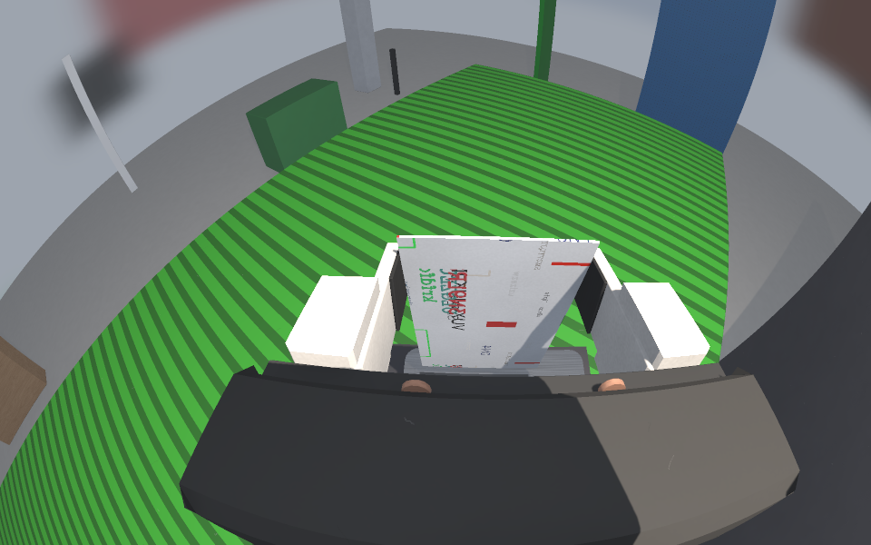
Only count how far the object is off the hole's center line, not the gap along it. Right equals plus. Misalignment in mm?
2.1 mm
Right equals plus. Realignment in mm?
-2.1 mm
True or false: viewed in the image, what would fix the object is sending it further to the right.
False
